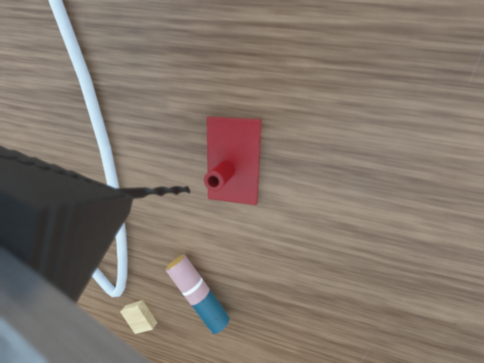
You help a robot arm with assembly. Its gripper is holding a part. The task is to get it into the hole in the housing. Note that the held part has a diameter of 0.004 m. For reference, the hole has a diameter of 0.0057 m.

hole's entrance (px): (213, 181)
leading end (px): (188, 189)
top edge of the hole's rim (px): (213, 175)
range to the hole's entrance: 12.4 cm
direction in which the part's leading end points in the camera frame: [0.41, 0.00, 0.91]
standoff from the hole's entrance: 3.9 mm
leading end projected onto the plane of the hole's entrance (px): (191, 187)

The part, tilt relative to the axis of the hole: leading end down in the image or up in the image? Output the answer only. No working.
down

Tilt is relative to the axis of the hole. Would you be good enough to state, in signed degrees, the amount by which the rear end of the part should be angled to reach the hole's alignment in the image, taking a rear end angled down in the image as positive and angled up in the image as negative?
+16.6°

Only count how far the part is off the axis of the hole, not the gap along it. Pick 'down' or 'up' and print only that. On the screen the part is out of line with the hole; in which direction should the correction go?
up
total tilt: 19.6°
